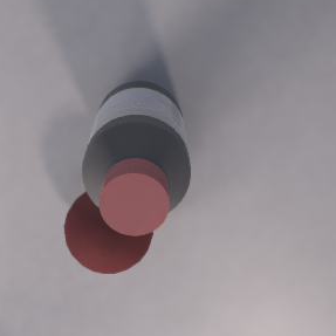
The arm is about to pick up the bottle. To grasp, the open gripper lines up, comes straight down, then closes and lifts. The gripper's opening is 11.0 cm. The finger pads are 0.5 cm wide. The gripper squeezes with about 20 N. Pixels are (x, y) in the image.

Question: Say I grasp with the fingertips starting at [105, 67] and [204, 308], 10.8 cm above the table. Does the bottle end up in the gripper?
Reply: No
